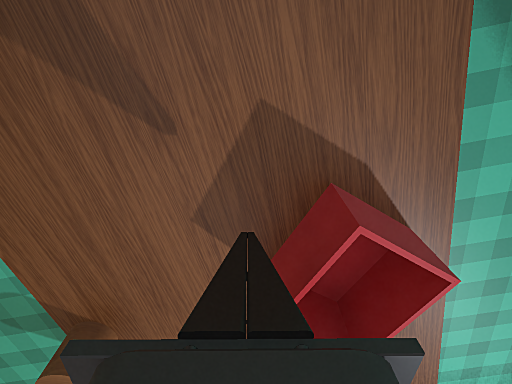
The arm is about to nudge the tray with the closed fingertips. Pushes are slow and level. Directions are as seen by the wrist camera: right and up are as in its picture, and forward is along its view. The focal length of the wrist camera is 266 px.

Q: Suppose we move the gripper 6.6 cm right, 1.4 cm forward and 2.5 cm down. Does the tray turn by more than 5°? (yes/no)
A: yes
